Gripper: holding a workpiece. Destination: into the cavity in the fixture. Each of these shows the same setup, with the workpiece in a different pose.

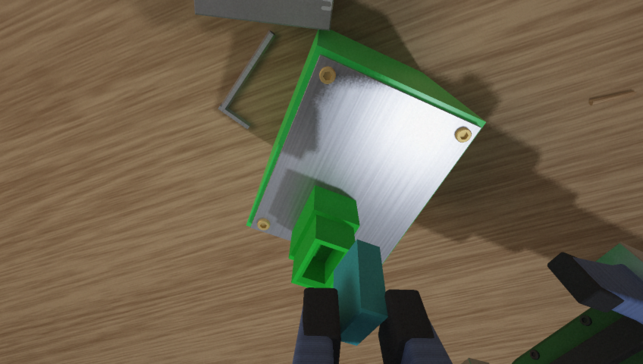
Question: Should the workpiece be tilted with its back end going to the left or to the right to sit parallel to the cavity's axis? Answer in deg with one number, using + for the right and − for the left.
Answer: 3

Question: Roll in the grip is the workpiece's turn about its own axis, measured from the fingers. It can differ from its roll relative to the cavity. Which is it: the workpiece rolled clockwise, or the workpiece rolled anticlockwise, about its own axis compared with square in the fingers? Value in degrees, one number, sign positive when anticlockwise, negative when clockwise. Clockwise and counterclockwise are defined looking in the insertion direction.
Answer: -22

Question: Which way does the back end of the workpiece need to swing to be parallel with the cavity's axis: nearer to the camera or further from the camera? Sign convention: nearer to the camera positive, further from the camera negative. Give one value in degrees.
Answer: 6

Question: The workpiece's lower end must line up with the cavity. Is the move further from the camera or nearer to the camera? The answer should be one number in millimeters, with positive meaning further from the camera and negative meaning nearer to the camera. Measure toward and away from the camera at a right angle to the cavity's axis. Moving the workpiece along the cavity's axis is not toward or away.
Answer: 22

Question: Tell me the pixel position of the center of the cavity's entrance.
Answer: (322, 268)

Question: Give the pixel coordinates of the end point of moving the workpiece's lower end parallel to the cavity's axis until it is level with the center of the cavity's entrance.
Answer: (351, 223)

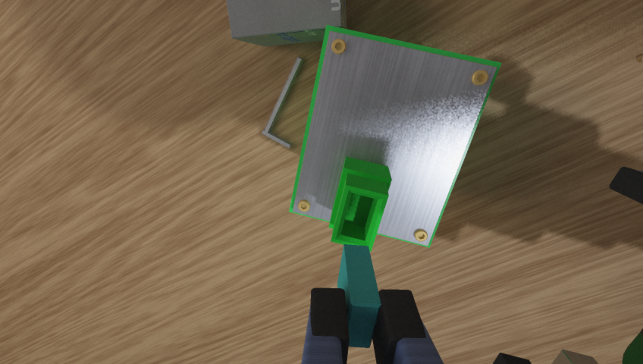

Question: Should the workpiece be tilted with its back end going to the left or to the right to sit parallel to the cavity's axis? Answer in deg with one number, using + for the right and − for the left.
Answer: -7

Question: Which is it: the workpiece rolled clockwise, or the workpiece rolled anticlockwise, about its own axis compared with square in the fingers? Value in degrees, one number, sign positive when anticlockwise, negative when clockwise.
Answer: -4

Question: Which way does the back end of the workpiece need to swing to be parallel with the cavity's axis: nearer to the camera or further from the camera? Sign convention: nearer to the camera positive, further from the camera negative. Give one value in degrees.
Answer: 8

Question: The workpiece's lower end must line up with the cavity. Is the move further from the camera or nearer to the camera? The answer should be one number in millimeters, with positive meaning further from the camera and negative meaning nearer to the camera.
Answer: -2

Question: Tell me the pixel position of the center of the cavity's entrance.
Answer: (358, 219)

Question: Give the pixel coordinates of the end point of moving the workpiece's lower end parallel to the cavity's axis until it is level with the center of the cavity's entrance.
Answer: (354, 223)
